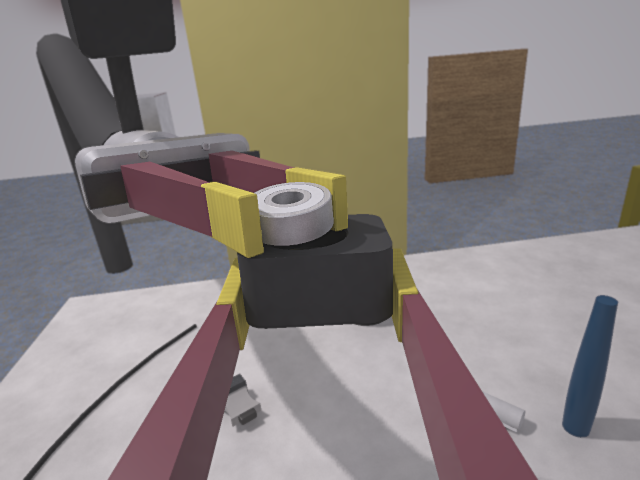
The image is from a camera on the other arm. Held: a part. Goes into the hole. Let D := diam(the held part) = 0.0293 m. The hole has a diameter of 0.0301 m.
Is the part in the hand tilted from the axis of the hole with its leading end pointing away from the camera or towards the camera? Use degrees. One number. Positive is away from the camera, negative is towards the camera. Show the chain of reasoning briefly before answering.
Leading end at [291, 224]
10 mm back along its center line: [287, 198]
If it were straight, that would be at [289, 196]
The difference has a component of 1.1 px towards the camera
At about 0.66 px/mm, that's 1.1 / 0.66 = 1.7 mm
Its back end leans asin(1.7 / 10) = 10° that way, so its leading end points away from the camera
Answer: 10
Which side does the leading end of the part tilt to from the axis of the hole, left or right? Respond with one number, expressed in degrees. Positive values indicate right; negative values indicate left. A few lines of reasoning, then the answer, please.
Leading end at [291, 224]
10 mm back along its center line: [287, 198]
If it were straight, that would be at [289, 196]
The difference has a component of 1.2 px left
At about 2.96 px/mm, that's 1.2 / 2.96 = 0.4 mm
Its back end leans asin(0.4 / 10) = 2° that way, so its leading end points right
Answer: 2
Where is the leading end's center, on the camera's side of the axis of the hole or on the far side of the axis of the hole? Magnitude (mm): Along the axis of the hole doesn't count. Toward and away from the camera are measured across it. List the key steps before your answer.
Leading end at [291, 224], hole at [305, 234]
Gap along the axis ≈ 5.3 mm
Pushed straight in, it lands at [293, 239]
Its miss has a component of 3.5 px towards the camera
Scale that way ≈ 0.88 px/mm
Offset = 3.5 / 0.88 = 4.0 mm
Answer: camera's side, 4.0 mm
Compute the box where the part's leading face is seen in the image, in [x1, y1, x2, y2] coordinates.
[249, 207, 333, 245]
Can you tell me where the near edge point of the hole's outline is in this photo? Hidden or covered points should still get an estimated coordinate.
[307, 248]
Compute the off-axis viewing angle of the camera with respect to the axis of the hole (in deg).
72 degrees
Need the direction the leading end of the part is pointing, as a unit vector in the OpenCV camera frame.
[0.09, 0.87, 0.48]
